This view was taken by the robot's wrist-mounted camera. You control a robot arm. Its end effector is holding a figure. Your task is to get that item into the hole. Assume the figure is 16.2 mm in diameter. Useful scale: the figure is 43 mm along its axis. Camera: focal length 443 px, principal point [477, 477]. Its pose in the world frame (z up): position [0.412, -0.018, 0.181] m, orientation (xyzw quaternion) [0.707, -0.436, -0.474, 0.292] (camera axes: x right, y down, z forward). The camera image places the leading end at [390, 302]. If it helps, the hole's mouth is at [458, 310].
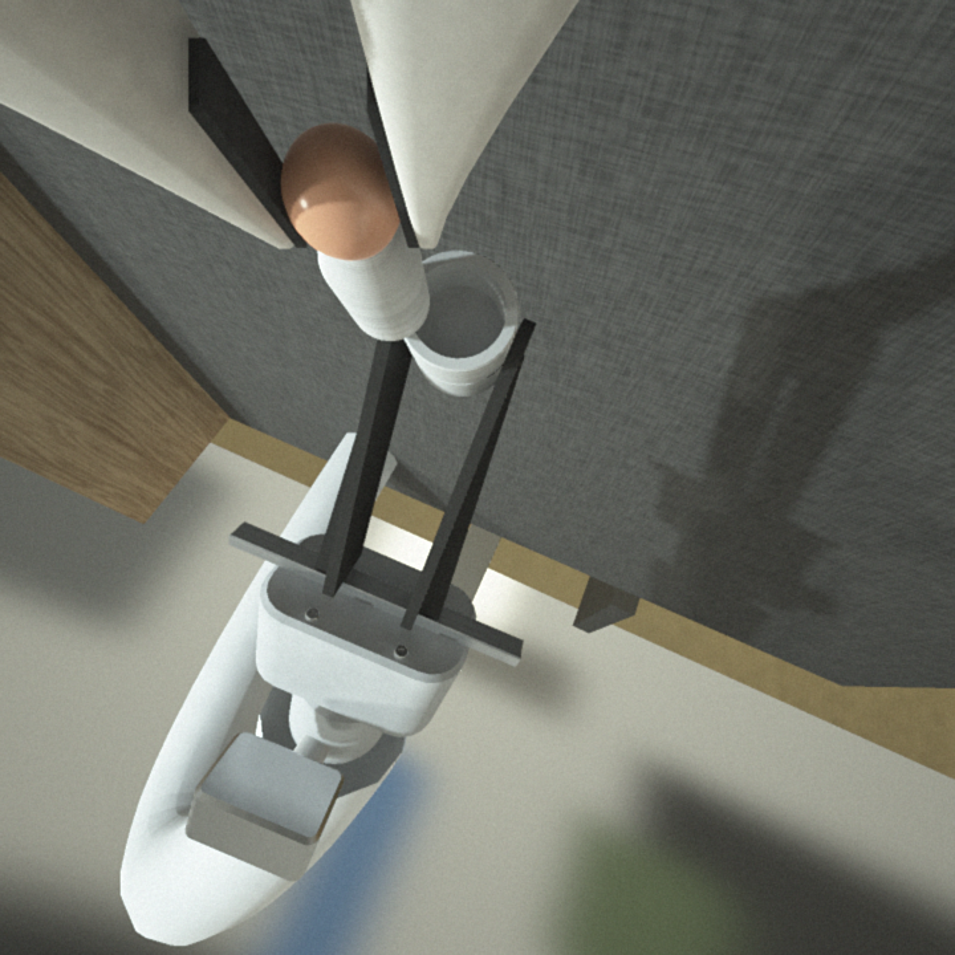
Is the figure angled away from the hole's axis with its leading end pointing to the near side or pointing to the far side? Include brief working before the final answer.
Leading end at [390, 302]
30 mm back along its center line: [354, 220]
If it were straight, that would be at [347, 215]
The difference has a component of 6.3 px to the near side
At about 7.26 px/mm, that's 6.3 / 7.26 = 0.9 mm
Its tail end leans asin(0.9 / 30) = 2° that way, so its leading end points to the far side
Final answer: Far side
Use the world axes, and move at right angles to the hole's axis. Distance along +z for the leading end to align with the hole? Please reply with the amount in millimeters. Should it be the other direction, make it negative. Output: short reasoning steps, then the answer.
Move right ≈ 13.1 mm, along [0.26, -0.72, -0.64]
Move to the far side ≈ -4.5 mm, along [0.28, 0.69, -0.67]
z: 13.1 × -0.64 + -4.5 × -0.67 = -5.4 mm
Final answer: -5.4
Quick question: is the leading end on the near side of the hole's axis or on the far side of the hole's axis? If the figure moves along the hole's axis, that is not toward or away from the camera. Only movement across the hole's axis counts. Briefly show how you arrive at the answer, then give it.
Leading end at [390, 302], hole at [458, 310]
Gap along the axis ≈ 3.2 mm
Pushed straight in, it lands at [393, 307]
Its miss has a component of 21.2 px to the far side
Scale that way ≈ 4.7 px/mm
Offset = 21.2 / 4.7 = 4.5 mm
Final answer: Far side
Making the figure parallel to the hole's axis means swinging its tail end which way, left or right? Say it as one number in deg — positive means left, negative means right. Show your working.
Leading end at [390, 302]
30 mm back along its center line: [354, 220]
If it were straight, that would be at [347, 215]
The difference has a component of 5.1 px right
At about 7.26 px/mm, that's 5.1 / 7.26 = 0.7 mm
Its tail end leans asin(0.7 / 30) = 1° that way, so its leading end points left
Final answer: +1
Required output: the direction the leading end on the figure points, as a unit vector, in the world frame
[-0.92, 0.04, -0.38]
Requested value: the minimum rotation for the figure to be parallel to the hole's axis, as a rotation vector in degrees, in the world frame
[-1, 0, 2]
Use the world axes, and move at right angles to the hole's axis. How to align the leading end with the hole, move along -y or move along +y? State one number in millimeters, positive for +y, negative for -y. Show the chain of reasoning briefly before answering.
Move right ≈ 13.1 mm, along [0.26, -0.72, -0.64]
Move to the far side ≈ -4.5 mm, along [0.28, 0.69, -0.67]
y: 13.1 × -0.72 + -4.5 × 0.69 = -12.5 mm
Final answer: -12.5
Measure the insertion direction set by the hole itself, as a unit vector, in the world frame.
[-0.92, 0.00, -0.38]
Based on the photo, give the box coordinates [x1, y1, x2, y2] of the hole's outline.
[410, 261, 506, 358]
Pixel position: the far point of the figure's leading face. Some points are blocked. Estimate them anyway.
[379, 266]
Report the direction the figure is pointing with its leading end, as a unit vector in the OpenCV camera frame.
[-0.03, -0.02, 1.00]
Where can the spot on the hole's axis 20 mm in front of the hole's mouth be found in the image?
[453, 265]
